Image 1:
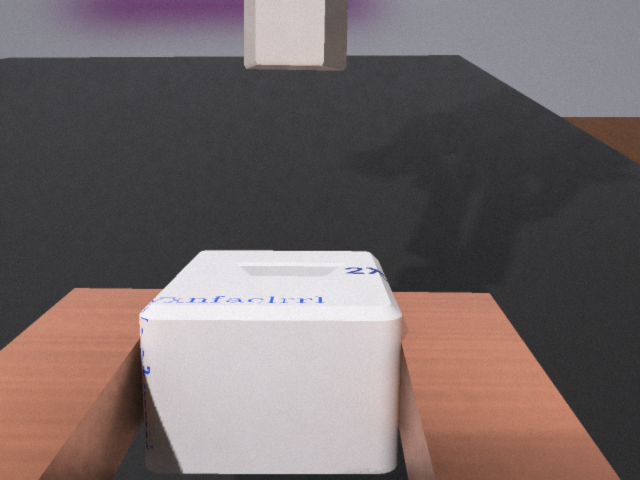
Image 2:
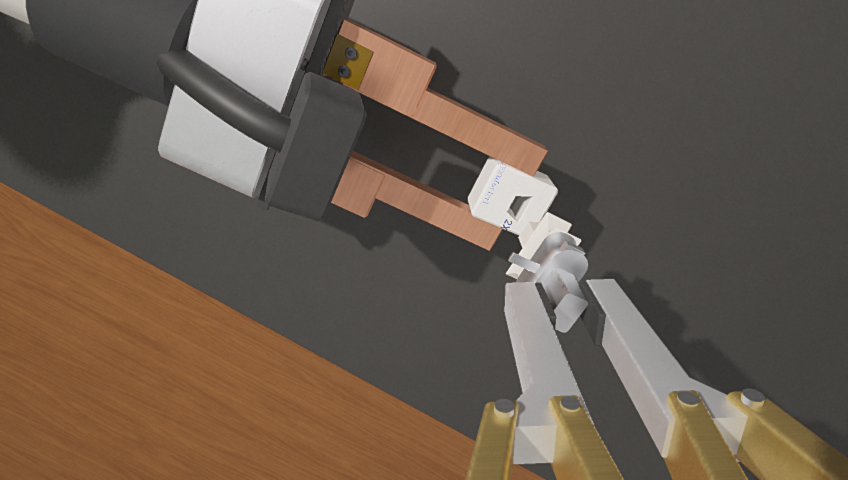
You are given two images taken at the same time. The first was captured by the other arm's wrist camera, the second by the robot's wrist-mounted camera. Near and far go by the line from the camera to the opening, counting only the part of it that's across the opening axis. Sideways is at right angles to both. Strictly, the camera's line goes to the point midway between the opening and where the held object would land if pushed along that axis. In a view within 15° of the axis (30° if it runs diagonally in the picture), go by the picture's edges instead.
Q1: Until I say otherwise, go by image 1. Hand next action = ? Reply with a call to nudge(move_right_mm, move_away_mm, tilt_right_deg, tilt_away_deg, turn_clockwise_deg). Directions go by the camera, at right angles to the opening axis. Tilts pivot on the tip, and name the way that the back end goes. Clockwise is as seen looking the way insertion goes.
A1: nudge(-0.4, -0.4, -1, 1, -3)
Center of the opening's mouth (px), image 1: (289, 269)
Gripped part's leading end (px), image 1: (292, 67)
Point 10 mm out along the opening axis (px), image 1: (289, 192)
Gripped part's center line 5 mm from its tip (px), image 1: (292, 25)
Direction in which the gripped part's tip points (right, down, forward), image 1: [-0.02, 0.98, 0.17]
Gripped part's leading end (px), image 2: (530, 232)
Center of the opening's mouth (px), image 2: (518, 207)
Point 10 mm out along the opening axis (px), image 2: (522, 216)
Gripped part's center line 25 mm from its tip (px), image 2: (543, 261)
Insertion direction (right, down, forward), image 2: [-0.03, -0.44, 0.90]
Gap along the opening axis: 25.5 mm
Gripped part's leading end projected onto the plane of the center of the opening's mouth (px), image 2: (518, 208)
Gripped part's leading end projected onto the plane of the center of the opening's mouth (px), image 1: (292, 268)
